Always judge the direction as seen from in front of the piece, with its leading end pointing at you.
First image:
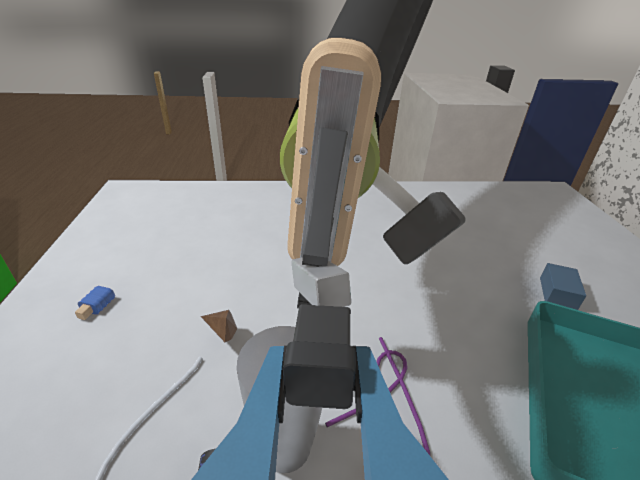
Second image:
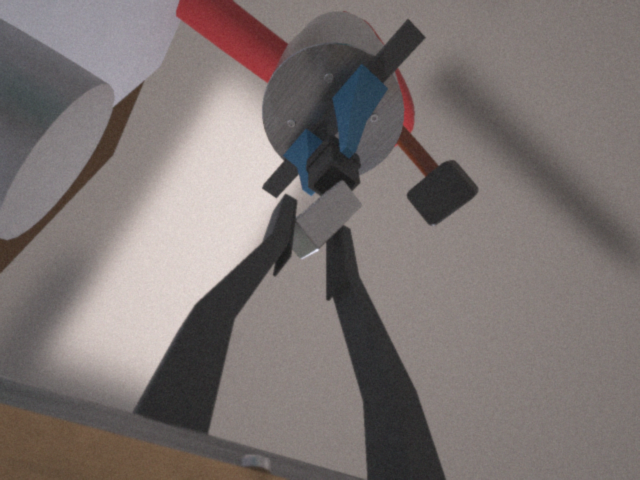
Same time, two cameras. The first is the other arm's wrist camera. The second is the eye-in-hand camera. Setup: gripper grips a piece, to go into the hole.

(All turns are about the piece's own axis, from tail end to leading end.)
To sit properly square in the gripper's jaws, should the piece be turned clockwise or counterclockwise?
clockwise

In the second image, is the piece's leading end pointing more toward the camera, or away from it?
away
